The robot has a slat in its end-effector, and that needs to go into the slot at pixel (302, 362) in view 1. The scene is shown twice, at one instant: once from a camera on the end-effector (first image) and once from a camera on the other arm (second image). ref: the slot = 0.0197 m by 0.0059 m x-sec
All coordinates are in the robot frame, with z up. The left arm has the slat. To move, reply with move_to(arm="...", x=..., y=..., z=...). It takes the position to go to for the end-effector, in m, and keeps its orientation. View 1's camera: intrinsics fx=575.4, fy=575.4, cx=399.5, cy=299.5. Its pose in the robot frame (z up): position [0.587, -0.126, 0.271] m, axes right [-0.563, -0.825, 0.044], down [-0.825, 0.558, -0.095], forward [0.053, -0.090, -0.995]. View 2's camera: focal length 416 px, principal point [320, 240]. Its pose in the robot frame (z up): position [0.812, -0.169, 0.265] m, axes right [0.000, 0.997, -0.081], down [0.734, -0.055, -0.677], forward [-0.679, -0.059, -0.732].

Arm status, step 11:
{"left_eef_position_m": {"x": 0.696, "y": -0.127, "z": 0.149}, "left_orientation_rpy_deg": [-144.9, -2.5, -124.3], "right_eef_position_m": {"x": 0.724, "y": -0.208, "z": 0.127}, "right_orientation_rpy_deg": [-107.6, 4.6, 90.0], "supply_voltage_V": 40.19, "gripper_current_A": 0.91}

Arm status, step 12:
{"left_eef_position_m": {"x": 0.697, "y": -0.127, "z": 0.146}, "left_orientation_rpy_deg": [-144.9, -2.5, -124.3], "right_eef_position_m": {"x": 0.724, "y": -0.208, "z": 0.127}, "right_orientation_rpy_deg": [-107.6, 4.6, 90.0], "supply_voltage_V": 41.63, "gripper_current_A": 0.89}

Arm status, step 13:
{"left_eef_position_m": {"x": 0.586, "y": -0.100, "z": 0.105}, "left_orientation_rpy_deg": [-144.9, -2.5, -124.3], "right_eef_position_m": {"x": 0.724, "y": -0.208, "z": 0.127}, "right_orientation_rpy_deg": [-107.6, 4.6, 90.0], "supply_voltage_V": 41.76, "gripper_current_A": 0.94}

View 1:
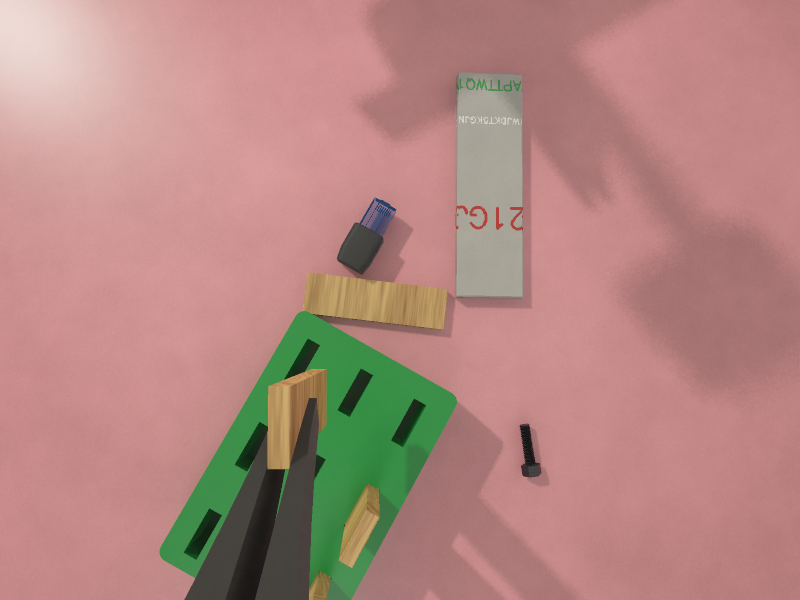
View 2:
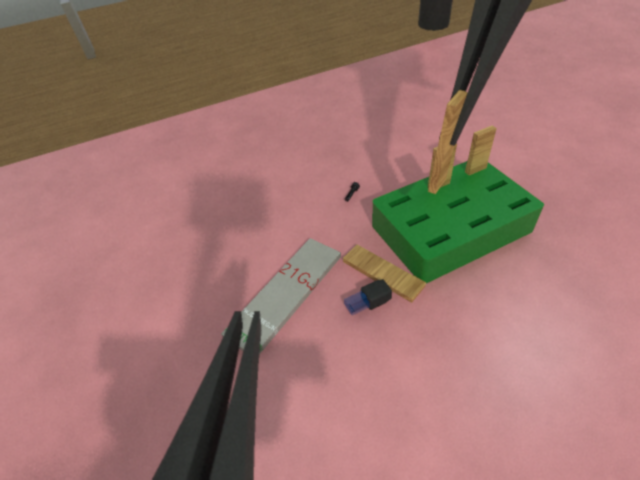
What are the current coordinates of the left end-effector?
{"x": 0.586, "y": -0.100, "z": 0.105}

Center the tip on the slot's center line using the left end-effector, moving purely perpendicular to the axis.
move_to(arm="left", x=0.601, y=-0.097, z=0.105)

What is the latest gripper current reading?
0.94 A
